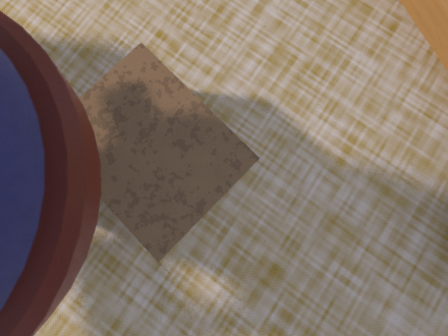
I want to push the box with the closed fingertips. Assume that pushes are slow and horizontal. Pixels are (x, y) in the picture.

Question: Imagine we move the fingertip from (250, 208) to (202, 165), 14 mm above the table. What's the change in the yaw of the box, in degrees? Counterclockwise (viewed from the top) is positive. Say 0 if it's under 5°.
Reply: 20
